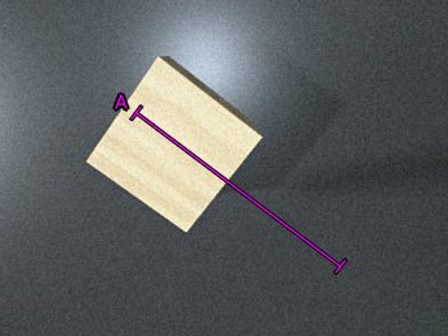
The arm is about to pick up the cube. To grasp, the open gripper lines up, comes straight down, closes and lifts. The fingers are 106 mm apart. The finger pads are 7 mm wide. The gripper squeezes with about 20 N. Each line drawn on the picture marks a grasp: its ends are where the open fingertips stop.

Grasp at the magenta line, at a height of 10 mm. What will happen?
A finger hits the cube on the way in.
